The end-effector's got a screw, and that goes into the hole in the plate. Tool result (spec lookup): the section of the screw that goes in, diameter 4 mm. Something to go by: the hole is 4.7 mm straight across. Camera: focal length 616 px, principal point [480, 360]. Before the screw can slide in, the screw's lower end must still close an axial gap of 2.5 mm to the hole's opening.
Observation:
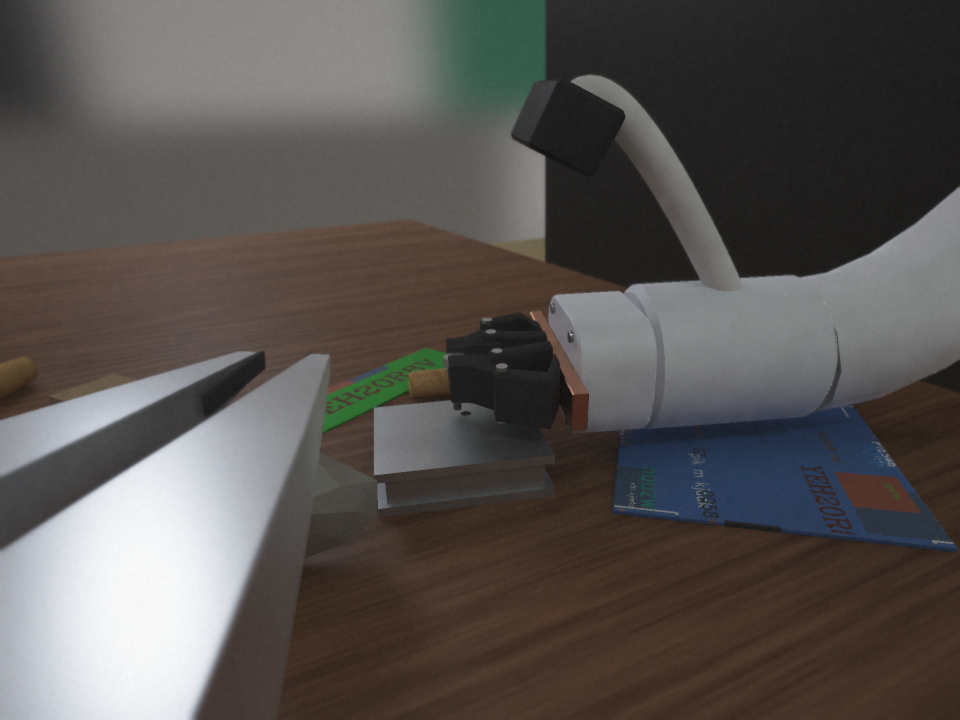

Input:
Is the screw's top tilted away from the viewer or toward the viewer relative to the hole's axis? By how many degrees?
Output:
Hard to tell from this view: somewhere between 5.0° toward and 23.0° away. I'd look again from closer, or from another side.
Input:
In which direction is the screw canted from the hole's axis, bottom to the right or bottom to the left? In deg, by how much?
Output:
Hard to tell from this view: somewhere between 11.0° left and 17.0° right. A closer look or another angle would help.
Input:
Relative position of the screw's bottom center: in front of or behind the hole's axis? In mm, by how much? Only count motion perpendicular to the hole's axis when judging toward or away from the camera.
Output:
0 mm
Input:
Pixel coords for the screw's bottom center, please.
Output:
[457, 408]
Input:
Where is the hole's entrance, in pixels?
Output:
[465, 413]
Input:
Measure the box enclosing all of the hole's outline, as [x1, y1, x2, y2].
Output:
[460, 411, 471, 415]
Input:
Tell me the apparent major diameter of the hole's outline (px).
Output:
11
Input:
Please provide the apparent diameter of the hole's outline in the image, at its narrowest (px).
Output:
5
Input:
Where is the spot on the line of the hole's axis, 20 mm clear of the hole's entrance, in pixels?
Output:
[463, 370]
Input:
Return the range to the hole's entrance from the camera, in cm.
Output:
26.9 cm
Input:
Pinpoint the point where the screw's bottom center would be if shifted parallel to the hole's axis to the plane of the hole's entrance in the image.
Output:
[457, 414]
